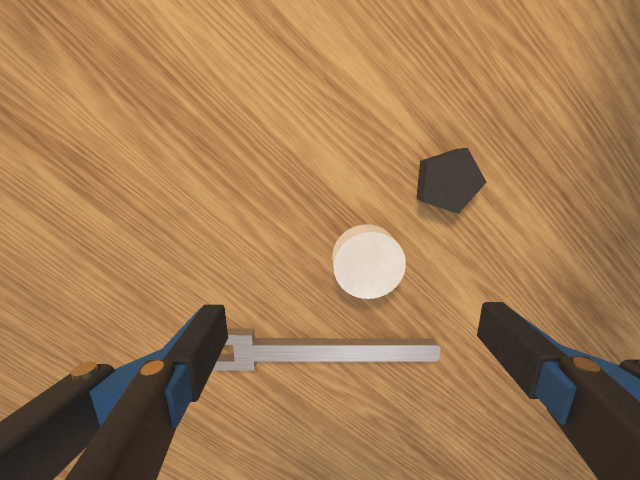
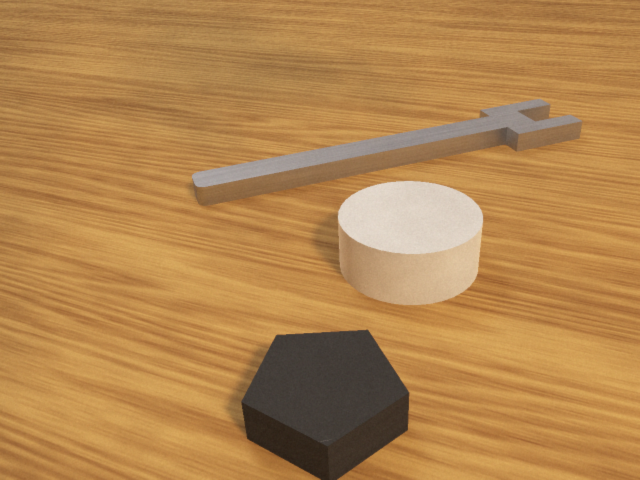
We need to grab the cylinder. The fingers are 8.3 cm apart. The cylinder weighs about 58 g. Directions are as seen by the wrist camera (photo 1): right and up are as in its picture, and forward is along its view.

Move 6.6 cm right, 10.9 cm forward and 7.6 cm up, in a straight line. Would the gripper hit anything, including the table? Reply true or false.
false

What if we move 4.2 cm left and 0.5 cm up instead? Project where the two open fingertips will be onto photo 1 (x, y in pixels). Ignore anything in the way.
[101, 306] and [352, 303]

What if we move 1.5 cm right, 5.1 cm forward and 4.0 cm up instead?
[289, 214] and [453, 212]

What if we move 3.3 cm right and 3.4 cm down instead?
[327, 423] and [579, 421]

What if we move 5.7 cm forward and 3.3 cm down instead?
[261, 354] and [419, 352]
